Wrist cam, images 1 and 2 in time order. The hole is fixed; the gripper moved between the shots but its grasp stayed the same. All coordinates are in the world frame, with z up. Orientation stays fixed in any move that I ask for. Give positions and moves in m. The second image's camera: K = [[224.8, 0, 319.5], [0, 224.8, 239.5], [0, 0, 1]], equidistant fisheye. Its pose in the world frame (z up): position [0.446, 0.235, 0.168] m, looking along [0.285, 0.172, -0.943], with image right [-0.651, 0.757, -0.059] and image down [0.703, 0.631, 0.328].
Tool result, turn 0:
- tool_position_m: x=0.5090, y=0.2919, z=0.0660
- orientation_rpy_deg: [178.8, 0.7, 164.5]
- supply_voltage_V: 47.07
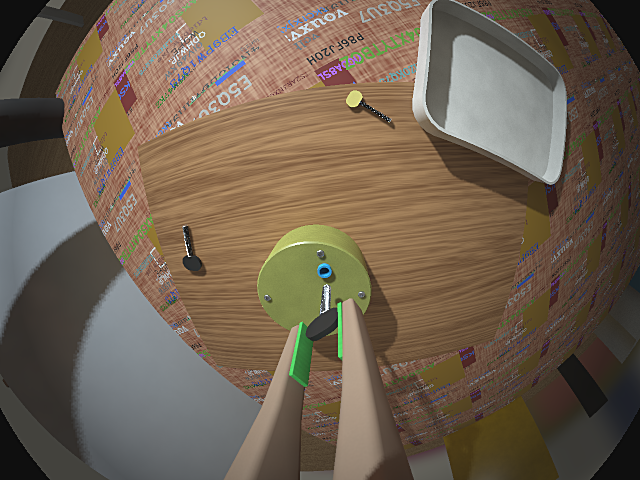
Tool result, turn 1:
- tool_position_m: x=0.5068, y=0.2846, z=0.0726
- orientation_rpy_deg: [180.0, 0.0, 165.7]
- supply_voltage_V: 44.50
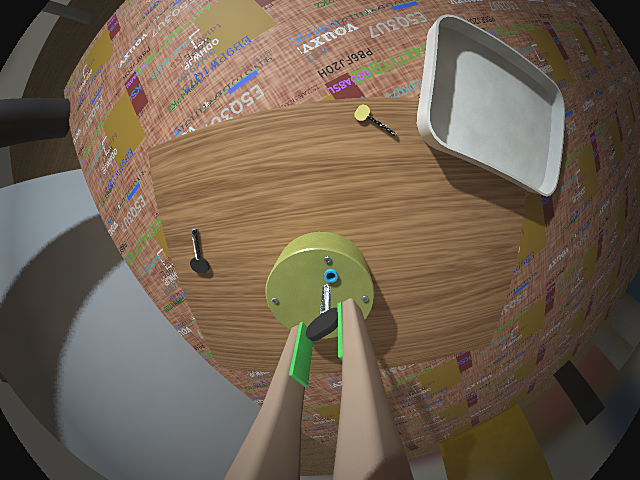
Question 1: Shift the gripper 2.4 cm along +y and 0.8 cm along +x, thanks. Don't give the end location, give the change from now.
x=0.0080, y=0.0240, z=0.0000

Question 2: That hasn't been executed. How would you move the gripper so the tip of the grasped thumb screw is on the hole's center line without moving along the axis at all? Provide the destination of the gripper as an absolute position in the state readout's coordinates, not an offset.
x=0.5032, y=0.2848, z=0.0726
